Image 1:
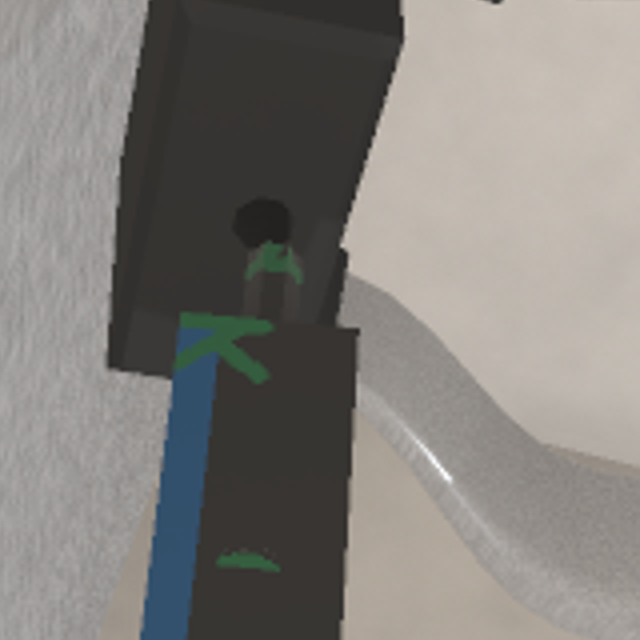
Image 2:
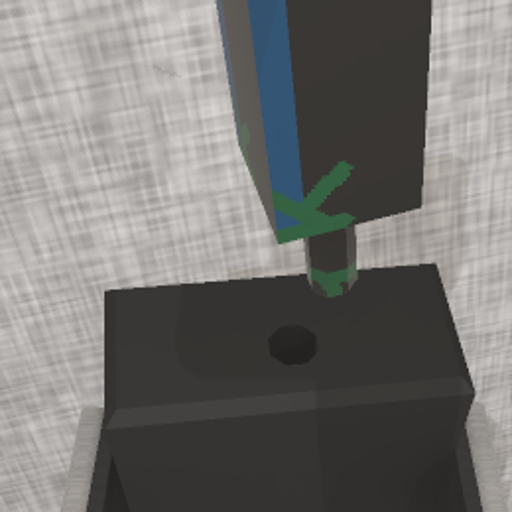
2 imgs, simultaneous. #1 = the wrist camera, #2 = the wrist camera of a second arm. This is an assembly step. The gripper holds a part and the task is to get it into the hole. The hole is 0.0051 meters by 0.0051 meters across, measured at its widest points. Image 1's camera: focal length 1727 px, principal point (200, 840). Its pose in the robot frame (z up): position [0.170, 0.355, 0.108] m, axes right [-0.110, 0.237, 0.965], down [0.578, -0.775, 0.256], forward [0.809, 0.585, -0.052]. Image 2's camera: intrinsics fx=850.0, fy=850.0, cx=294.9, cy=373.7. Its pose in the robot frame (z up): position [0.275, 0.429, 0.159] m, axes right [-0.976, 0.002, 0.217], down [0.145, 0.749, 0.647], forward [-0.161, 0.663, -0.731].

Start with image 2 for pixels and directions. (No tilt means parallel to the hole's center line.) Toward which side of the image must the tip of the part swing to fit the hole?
Left

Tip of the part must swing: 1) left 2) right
1

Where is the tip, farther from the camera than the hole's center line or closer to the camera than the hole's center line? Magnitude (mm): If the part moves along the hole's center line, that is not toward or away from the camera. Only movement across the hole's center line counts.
farther, 0.6 mm

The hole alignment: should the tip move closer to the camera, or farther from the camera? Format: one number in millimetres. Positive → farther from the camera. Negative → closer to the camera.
-0.6

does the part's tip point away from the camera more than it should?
no

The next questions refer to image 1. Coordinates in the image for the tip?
(275, 263)

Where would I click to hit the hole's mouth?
(263, 224)

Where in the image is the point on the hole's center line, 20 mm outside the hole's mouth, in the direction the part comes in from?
(264, 380)

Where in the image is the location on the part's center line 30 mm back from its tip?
(248, 549)

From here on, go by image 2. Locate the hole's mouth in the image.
(293, 344)

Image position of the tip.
(332, 279)

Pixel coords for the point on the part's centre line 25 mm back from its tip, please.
(317, 41)

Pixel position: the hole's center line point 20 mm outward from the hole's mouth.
(297, 203)

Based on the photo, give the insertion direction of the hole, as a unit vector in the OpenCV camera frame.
[-0.02, 0.58, 0.82]

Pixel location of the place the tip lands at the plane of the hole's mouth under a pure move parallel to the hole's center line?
(326, 342)

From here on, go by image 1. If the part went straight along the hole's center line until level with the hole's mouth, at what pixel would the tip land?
(274, 189)

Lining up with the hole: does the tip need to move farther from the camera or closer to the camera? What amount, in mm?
farther, 3.5 mm

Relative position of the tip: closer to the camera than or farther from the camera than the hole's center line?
closer
